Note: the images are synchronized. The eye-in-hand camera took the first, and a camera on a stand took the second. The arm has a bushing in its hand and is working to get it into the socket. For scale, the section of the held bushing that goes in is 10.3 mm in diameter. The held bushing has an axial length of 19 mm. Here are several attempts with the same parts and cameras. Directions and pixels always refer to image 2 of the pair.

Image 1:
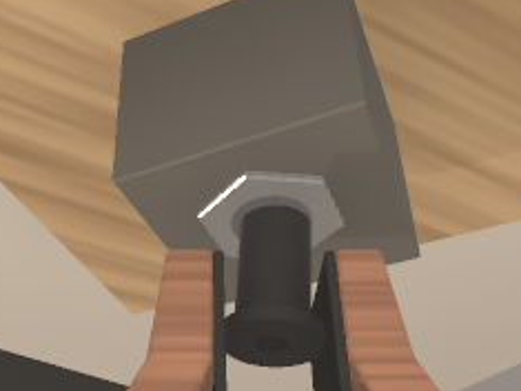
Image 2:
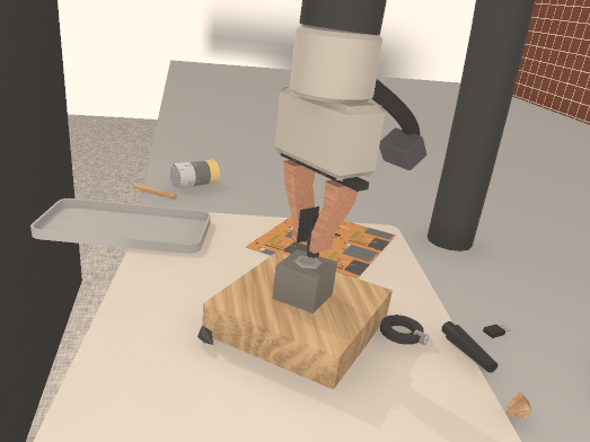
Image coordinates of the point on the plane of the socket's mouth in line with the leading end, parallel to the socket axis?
x=312, y=260

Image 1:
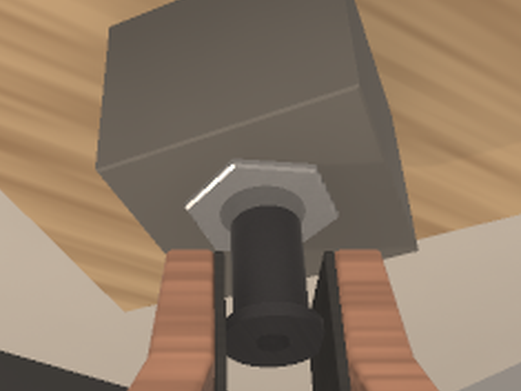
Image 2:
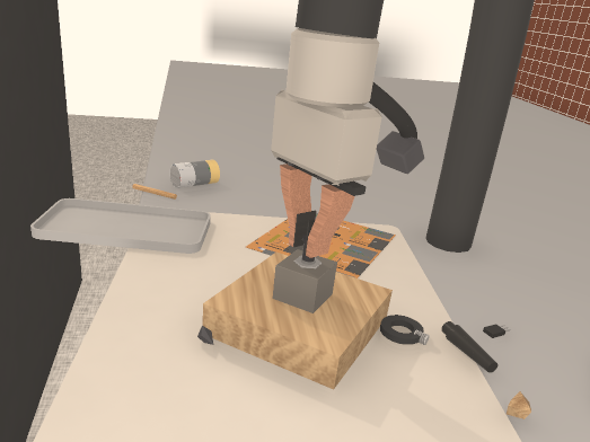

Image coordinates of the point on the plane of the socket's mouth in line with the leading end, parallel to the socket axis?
x=307, y=261
